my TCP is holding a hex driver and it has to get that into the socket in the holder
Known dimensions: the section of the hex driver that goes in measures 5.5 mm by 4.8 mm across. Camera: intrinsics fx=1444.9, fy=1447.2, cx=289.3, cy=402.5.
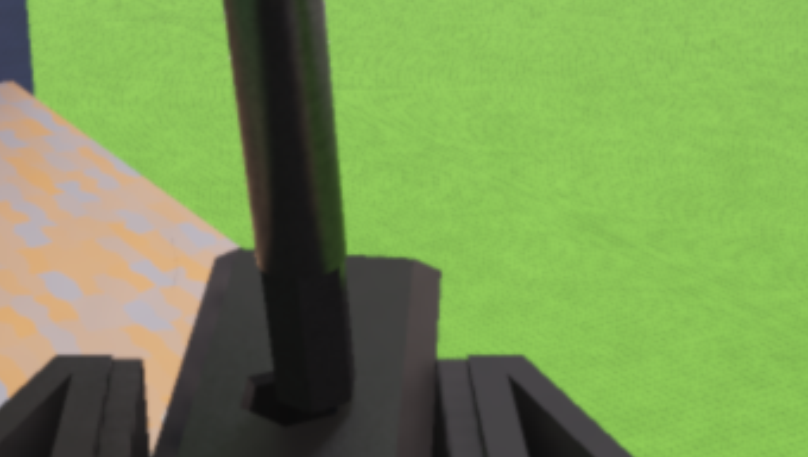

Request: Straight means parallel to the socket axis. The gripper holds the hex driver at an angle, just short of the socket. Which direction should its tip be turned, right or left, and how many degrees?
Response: Left, 6 degrees
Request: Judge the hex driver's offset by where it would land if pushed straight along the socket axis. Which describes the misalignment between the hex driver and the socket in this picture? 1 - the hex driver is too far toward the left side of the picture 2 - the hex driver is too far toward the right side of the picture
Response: 2
